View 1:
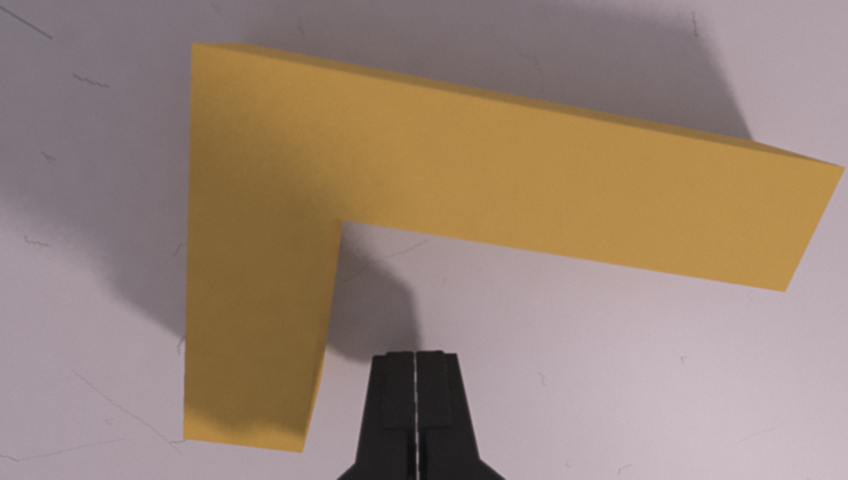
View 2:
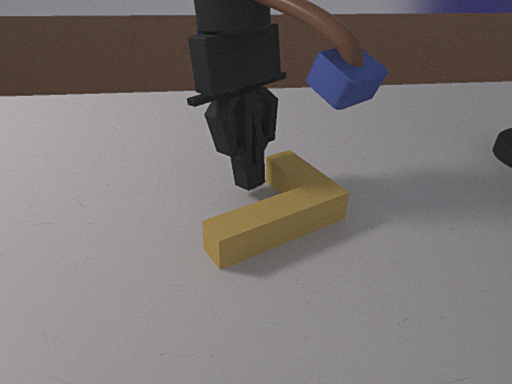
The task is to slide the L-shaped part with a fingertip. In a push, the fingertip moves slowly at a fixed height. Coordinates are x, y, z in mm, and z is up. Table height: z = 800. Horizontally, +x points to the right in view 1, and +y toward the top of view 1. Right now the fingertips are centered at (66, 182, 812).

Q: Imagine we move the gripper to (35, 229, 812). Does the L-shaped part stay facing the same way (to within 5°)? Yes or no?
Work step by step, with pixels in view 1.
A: The push goes from (415, 381) to (281, 219).
In view 1, it goes mostly up.
The center of mass is at (424, 213).
The push's line passes left of the center of mass.
Pushing up, left of the center of mass, turns it clockwise.
Answer: No
